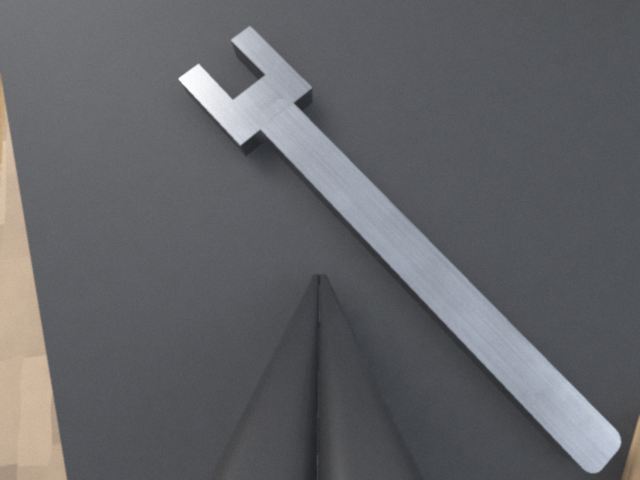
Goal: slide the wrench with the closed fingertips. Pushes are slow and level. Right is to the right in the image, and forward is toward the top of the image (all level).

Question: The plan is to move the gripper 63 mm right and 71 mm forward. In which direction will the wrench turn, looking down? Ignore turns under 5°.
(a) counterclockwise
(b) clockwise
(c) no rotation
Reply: a

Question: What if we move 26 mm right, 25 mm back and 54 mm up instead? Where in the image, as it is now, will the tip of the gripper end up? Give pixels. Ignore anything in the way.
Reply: (396, 342)
